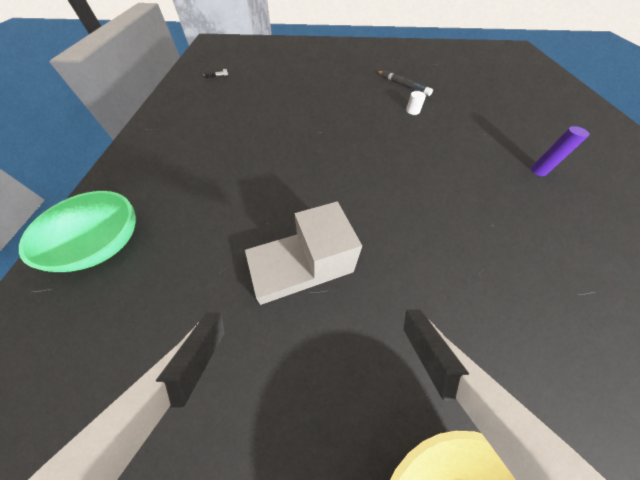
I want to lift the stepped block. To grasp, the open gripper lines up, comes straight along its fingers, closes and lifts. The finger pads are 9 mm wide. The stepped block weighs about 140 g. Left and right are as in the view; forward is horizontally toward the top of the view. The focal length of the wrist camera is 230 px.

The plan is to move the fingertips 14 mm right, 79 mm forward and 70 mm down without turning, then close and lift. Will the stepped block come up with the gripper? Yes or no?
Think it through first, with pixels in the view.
Open fingertips: (285, 251) and (378, 250)
Their height above the table: 28 mm
Way in: clear.
The fingers overlap it by 31 mm from their tips.
Width at the pads: 47 mm
Once gripped, the pads press on it about 10° from head-on.
Weight: about 140 g
Center of mass: (311, 251)
The pads can hold that.
Answer: Yes

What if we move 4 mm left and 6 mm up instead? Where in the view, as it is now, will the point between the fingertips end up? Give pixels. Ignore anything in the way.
(306, 318)
